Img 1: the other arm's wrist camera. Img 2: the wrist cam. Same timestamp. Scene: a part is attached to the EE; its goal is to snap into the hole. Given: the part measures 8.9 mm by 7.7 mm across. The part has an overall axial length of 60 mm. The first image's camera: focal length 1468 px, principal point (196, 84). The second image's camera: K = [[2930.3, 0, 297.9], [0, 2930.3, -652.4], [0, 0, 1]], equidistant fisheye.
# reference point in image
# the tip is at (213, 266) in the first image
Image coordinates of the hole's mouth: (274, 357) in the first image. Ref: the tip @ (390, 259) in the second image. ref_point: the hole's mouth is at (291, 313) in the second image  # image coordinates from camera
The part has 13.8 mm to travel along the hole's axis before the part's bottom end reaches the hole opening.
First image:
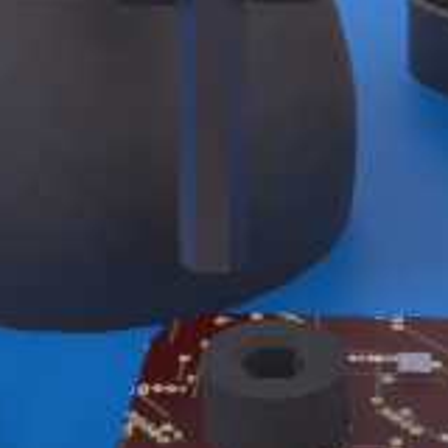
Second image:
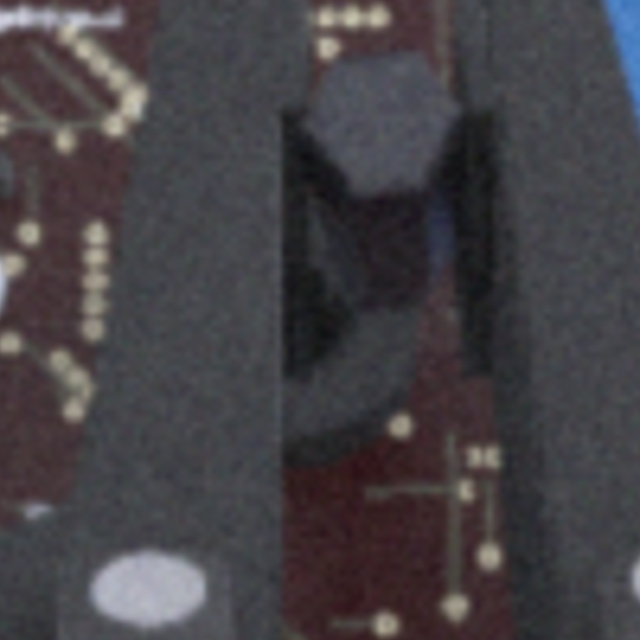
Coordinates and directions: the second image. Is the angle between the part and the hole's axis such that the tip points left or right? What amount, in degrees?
Right, 1.3 deg

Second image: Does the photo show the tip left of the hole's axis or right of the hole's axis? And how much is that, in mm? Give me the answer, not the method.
Right, 7.5 mm

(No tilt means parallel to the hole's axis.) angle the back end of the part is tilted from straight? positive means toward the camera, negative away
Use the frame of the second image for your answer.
+9.3°

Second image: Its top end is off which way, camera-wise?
Toward the camera.

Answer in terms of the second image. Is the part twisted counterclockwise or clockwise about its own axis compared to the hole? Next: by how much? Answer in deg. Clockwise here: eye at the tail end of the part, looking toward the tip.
Counterclockwise, 4.7 deg
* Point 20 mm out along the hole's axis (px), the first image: (268, 224)
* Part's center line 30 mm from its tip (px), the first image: (212, 43)
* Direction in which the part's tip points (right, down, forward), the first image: [0.01, 0.98, 0.22]
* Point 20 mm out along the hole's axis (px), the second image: (285, 239)
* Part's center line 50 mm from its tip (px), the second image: (383, 149)
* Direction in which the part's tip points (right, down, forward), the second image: [0.04, 0.42, 0.91]
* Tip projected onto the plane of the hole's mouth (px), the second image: (388, 309)
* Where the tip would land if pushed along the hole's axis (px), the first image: (218, 356)
